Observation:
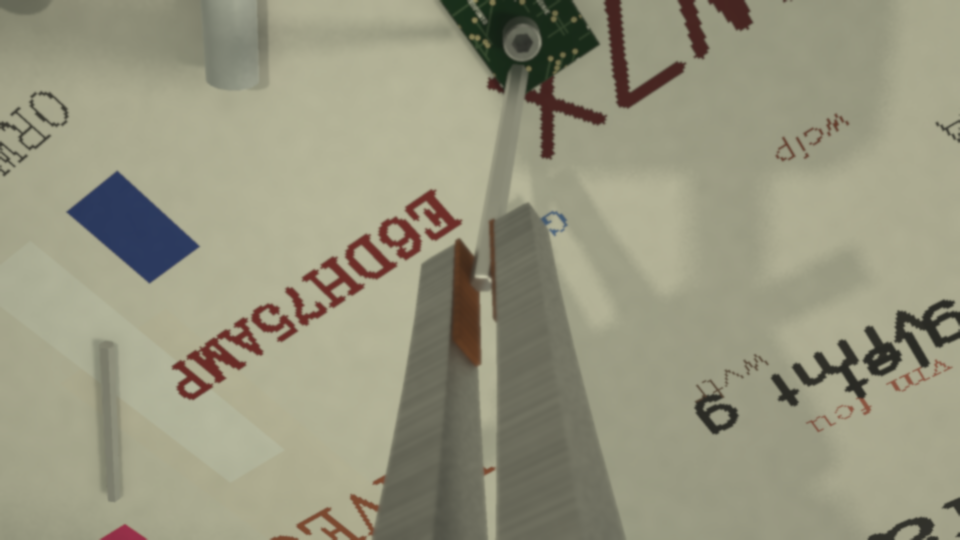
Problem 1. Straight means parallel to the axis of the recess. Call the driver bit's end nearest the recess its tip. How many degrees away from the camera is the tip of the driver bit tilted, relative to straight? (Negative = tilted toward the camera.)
-10.7°

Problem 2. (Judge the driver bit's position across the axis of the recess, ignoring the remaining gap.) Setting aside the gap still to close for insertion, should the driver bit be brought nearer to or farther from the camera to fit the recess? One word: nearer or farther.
nearer

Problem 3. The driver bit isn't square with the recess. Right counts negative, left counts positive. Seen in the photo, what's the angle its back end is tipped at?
9.9°

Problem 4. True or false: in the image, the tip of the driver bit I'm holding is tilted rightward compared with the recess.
True

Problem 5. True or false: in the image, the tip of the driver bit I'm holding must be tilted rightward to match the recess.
False

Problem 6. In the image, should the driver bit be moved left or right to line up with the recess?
Right
